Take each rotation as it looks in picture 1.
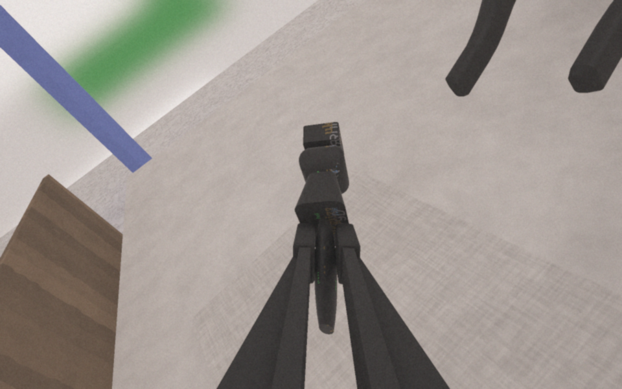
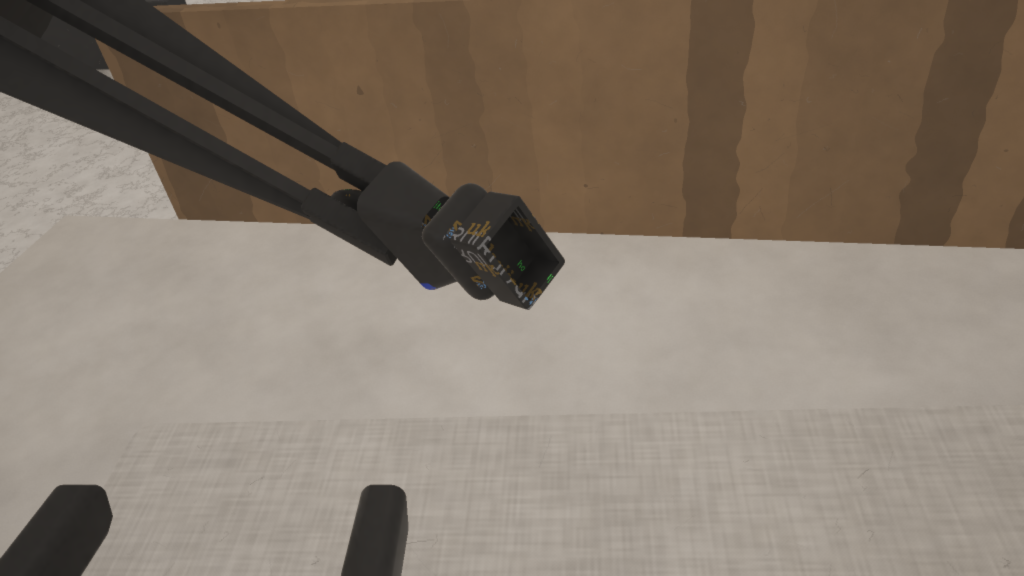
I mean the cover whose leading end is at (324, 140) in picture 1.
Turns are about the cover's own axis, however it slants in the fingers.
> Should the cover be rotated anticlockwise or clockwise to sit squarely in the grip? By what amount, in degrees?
Clockwise, 10°
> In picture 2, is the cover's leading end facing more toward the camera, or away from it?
Toward
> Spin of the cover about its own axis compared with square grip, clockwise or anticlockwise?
Anticlockwise
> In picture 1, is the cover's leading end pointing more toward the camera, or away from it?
Away
